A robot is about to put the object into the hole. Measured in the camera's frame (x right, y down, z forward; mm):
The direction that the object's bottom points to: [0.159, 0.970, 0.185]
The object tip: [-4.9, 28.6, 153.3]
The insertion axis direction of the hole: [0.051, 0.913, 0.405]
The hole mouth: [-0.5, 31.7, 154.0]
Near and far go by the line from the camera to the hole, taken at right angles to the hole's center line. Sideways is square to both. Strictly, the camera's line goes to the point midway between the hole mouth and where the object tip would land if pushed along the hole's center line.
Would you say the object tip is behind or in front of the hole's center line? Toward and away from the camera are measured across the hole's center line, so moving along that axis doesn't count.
Behind
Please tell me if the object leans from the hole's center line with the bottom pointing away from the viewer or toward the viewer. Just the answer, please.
Toward
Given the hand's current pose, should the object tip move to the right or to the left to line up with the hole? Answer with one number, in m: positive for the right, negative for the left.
0.0042
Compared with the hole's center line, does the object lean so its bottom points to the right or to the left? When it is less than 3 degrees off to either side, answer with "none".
Right
